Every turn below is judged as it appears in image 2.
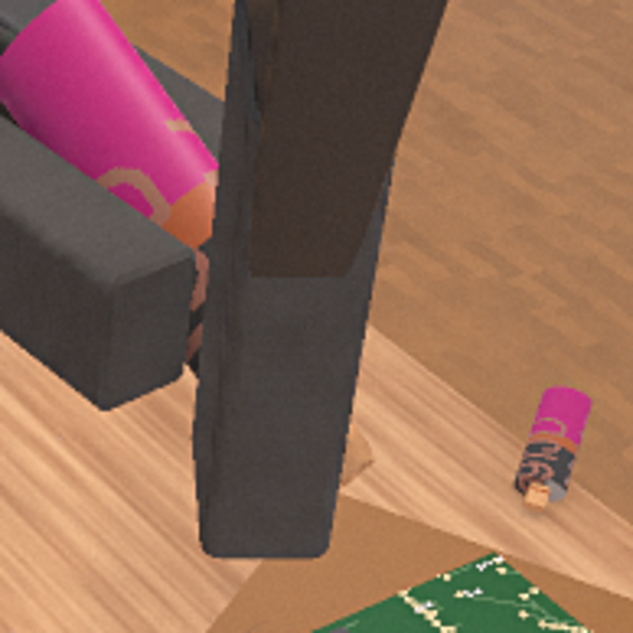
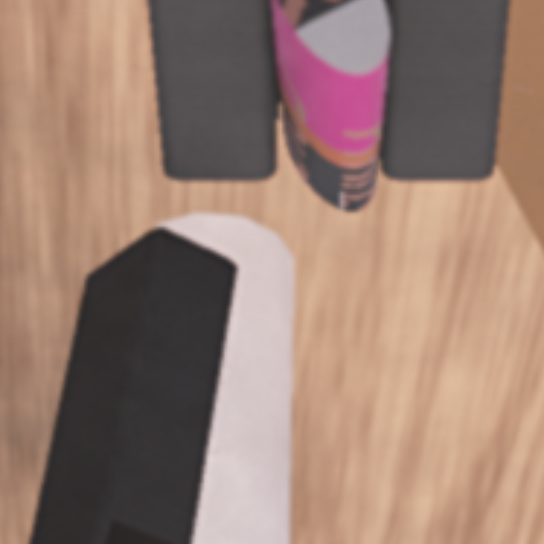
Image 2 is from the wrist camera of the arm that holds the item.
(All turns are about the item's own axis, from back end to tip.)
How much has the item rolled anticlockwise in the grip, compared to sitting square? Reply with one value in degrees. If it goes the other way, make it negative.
28
